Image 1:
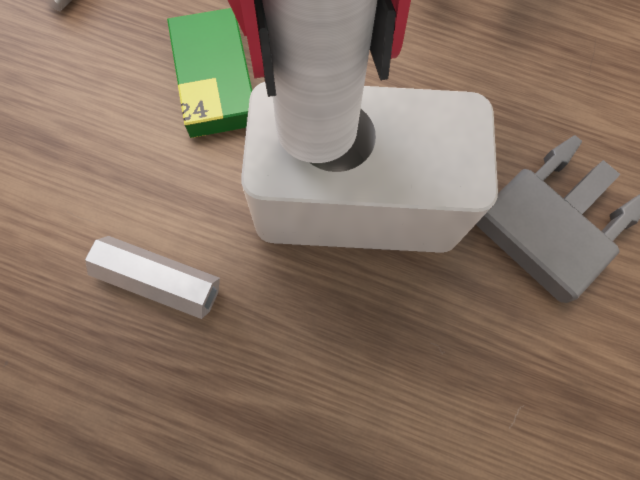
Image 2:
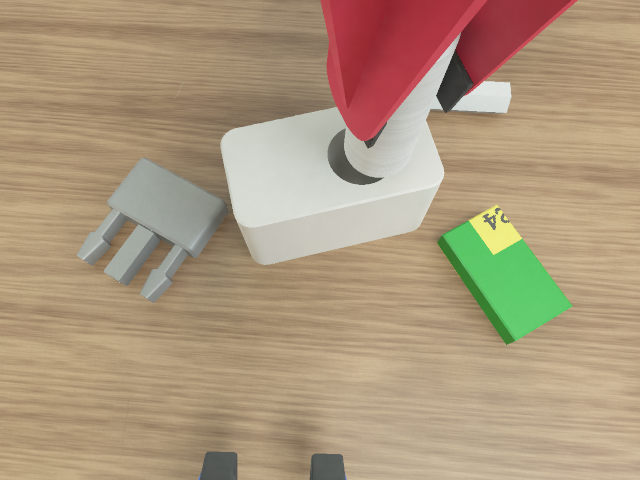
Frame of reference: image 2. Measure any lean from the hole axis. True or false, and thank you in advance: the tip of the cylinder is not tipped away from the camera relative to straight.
False
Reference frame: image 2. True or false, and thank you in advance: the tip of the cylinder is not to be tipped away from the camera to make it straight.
True
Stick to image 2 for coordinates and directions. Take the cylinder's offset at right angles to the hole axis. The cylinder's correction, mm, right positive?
-4.7 mm
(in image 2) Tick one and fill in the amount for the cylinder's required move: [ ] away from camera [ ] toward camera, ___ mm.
Toward camera, 2.0 mm
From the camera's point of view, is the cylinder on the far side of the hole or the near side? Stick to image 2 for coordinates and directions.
The far side
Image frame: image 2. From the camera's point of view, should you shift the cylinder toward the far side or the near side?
The near side
